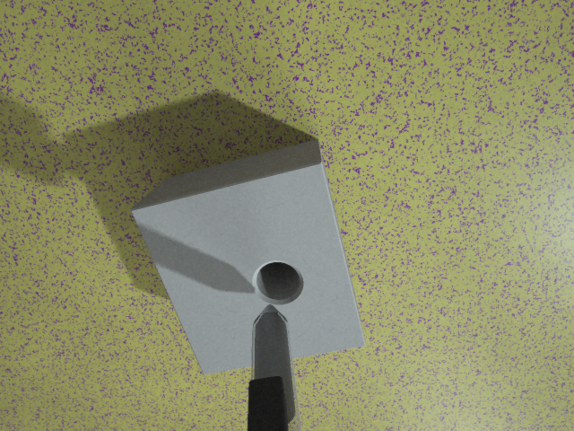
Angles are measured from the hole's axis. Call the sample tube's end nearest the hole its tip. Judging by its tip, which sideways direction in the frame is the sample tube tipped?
Left

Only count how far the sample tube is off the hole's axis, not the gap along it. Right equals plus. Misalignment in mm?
-1.6 mm

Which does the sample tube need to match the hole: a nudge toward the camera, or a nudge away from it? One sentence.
It needs a nudge toward the camera.

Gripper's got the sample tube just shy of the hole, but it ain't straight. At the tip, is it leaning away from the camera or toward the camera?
Away

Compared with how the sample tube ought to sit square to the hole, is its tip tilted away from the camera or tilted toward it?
Away from the camera

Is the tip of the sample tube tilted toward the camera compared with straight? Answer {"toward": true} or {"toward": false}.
{"toward": false}
